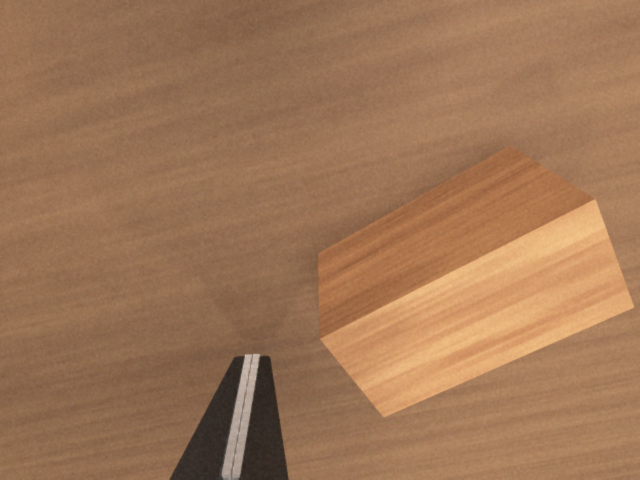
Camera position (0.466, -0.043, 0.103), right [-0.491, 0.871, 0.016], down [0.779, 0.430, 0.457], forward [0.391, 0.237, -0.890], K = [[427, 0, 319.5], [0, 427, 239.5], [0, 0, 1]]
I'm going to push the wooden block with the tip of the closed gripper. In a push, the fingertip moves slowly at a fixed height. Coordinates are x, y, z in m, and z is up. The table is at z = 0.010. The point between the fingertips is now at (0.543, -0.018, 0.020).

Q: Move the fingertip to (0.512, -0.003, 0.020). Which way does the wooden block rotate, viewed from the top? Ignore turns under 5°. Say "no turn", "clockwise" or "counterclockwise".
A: no turn
